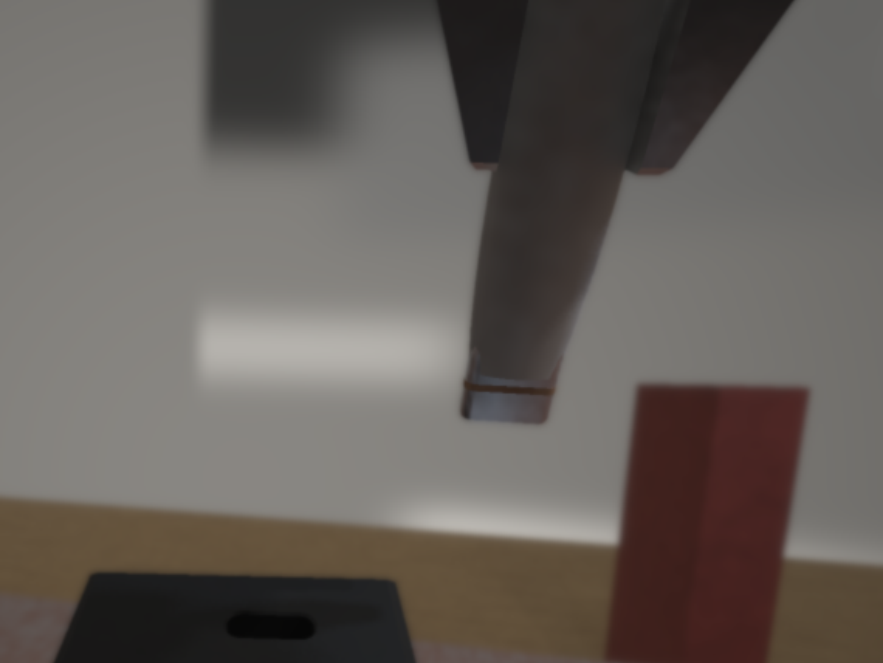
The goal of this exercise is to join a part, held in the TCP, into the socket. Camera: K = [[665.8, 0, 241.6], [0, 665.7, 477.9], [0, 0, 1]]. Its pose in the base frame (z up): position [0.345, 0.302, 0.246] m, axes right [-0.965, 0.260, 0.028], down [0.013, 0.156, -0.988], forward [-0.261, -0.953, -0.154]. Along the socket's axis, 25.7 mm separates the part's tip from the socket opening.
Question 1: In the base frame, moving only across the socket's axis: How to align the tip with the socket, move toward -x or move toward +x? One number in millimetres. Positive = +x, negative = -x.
25
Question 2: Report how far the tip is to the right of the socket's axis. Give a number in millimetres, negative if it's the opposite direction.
24
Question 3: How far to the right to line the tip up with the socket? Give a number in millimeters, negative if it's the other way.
-24
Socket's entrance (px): (270, 624)
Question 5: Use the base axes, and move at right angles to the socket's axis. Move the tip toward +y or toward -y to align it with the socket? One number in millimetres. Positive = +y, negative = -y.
-3
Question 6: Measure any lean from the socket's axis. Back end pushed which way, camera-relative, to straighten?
Away from the camera.
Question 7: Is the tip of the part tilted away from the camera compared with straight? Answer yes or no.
yes
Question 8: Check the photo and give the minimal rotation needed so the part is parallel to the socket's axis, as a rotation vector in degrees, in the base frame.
[2, 0, 0]
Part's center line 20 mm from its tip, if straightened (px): (539, 224)
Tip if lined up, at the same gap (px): (274, 434)
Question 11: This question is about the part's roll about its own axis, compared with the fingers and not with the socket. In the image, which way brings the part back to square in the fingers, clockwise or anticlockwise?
clockwise
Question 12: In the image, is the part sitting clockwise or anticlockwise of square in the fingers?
anticlockwise
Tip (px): (501, 417)
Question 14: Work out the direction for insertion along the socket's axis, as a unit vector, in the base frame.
[-0.12, -0.31, -0.94]
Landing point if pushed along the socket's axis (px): (465, 601)
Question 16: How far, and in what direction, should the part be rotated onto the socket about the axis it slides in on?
5 degrees counterclockwise
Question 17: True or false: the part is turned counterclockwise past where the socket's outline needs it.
False
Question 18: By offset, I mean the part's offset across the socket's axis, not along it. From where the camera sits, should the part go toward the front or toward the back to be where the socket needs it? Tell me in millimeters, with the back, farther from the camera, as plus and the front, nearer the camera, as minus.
-10 mm
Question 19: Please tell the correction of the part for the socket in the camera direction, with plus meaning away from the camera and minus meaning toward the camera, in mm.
-10 mm
